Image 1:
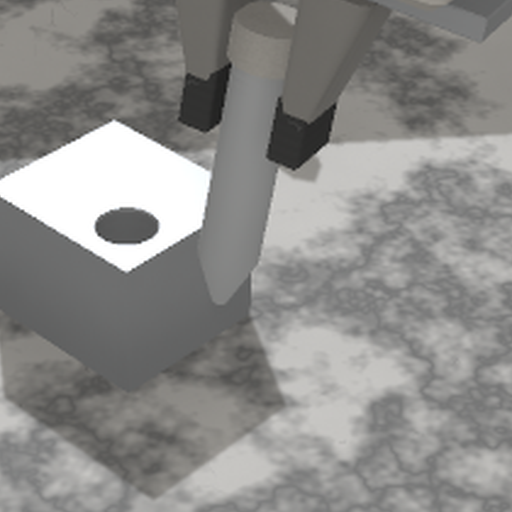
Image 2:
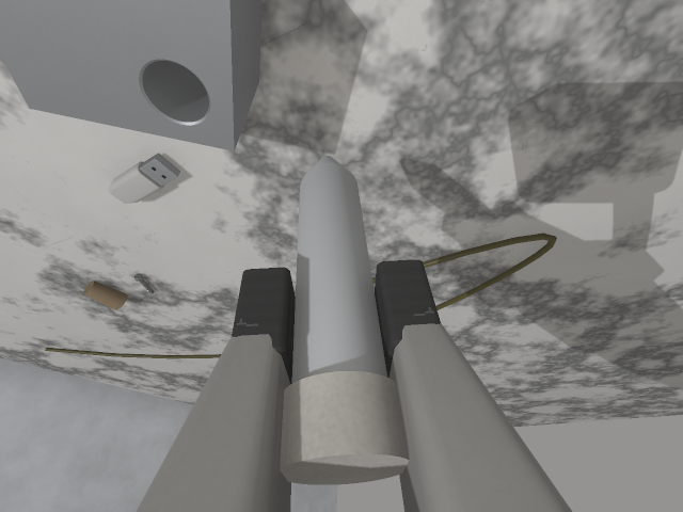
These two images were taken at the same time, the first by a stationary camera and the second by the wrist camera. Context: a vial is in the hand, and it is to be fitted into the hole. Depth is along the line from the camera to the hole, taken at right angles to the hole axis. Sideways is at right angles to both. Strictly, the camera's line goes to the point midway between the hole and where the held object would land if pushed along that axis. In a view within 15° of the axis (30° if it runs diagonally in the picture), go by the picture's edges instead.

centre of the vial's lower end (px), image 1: (219, 300)
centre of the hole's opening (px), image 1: (126, 226)
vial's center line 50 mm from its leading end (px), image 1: (252, 130)
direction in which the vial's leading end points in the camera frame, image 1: [-0.17, 0.83, 0.53]
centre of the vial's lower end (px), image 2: (327, 161)
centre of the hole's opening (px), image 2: (175, 94)
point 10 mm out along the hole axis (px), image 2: (162, 116)
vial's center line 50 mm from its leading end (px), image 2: (335, 298)
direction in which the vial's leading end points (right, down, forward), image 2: [-0.06, -0.73, 0.68]
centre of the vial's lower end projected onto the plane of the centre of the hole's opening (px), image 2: (327, 155)
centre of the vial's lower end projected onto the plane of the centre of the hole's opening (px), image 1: (219, 308)
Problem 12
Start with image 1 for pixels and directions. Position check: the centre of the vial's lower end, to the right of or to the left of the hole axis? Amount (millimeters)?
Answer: right, 24.1 mm
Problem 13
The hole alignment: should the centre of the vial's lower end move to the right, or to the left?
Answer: left
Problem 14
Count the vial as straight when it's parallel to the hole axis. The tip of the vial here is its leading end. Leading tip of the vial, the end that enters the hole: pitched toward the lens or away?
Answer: Toward the lens
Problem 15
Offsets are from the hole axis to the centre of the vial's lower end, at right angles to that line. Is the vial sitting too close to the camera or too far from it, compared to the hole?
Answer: Too close
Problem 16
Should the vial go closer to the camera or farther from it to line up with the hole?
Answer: Farther
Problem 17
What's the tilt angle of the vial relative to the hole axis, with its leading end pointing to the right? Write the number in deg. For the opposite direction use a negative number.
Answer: -8
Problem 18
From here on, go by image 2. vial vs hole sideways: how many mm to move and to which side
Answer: 43.3 mm, left
